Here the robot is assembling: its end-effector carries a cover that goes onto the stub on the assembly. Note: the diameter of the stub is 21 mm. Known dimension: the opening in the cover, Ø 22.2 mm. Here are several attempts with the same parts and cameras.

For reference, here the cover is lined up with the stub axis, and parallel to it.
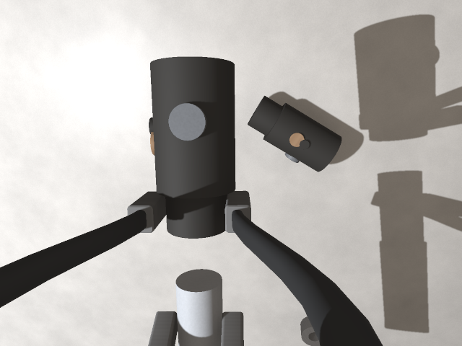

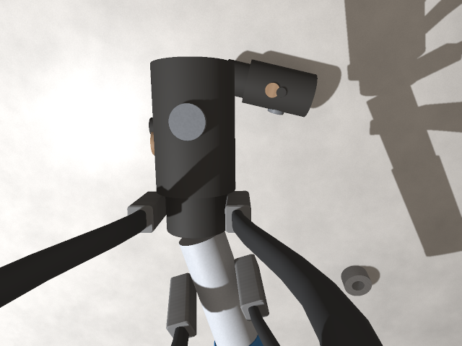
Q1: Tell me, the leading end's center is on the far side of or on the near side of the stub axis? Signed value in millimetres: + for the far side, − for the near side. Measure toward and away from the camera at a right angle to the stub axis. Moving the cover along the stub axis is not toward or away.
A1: -1.7
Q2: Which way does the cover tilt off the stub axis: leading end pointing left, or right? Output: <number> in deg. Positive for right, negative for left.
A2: -17

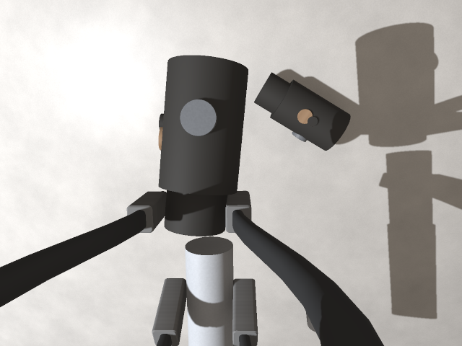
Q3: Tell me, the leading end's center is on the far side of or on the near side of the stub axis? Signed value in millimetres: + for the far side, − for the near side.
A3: +1.9
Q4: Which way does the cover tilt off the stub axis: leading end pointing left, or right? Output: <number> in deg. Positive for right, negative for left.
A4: -6

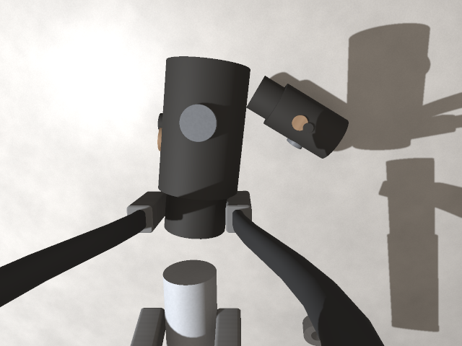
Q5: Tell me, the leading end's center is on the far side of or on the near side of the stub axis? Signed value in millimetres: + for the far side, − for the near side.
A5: +16.6
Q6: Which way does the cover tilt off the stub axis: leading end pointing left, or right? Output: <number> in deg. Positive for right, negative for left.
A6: -6

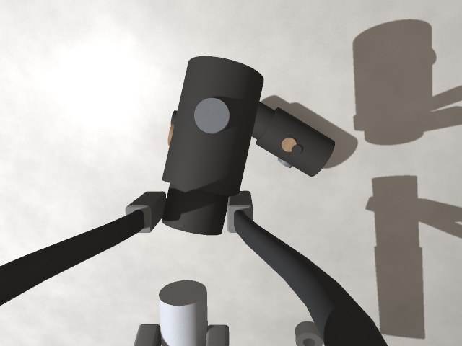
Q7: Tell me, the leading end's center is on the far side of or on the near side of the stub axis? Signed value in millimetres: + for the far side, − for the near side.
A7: +2.1
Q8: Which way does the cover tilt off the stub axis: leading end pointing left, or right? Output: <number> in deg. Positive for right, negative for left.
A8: -14

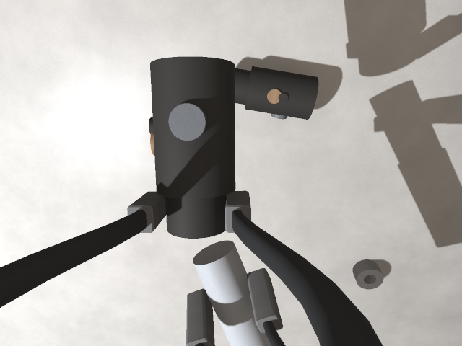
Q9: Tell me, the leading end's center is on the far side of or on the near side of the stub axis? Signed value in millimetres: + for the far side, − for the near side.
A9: -5.3
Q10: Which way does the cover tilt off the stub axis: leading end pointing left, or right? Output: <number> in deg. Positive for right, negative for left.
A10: -21

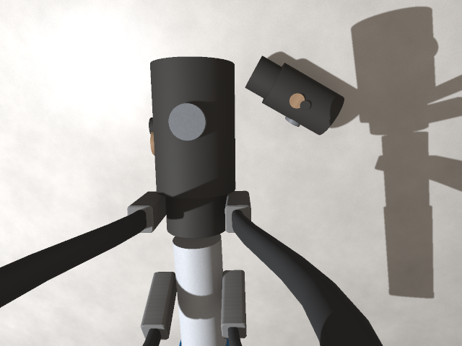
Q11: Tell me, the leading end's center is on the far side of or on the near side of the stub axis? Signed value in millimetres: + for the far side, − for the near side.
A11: +3.3
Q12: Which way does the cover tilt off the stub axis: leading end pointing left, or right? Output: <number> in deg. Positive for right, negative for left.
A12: -2

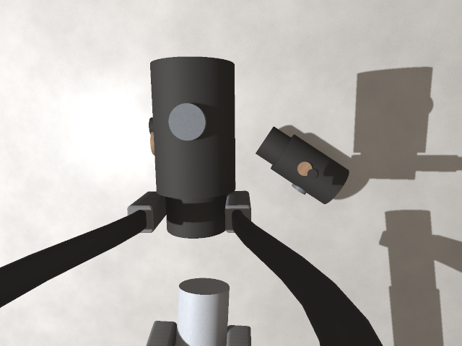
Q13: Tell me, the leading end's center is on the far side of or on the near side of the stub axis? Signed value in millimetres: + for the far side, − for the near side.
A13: +7.3
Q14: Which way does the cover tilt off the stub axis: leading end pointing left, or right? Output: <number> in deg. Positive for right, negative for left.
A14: +4
